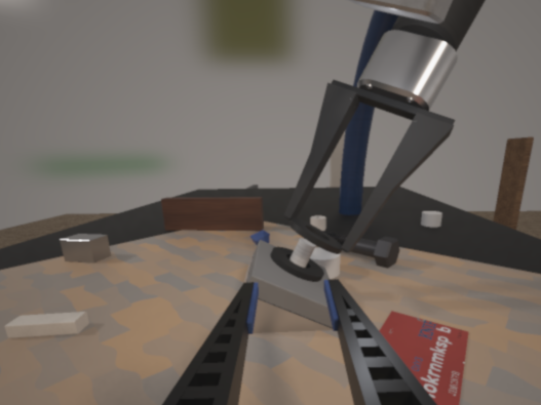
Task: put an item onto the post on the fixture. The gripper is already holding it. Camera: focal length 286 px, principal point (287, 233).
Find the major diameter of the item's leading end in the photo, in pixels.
59

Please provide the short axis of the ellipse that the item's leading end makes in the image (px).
11

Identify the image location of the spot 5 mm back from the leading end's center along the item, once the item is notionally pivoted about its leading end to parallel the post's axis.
(316, 232)

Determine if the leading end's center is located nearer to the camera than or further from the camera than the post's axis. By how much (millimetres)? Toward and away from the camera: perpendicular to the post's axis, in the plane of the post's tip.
Unclear from this view: somewhere between 8.0 mm nearer and 9.0 mm further. A closer look or another angle would help.

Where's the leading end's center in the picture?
(314, 238)

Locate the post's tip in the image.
(307, 242)

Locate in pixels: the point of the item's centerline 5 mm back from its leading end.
(317, 233)

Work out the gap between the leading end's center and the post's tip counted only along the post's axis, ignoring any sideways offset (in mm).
6.8

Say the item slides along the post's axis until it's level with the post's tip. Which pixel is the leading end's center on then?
(310, 244)

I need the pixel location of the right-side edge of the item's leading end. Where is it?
(340, 253)

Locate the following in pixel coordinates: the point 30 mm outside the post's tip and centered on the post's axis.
(323, 211)

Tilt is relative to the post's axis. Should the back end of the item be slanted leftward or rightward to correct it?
It should be slanted leftward.

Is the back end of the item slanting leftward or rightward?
It slants rightward.

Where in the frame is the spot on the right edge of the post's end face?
(315, 246)
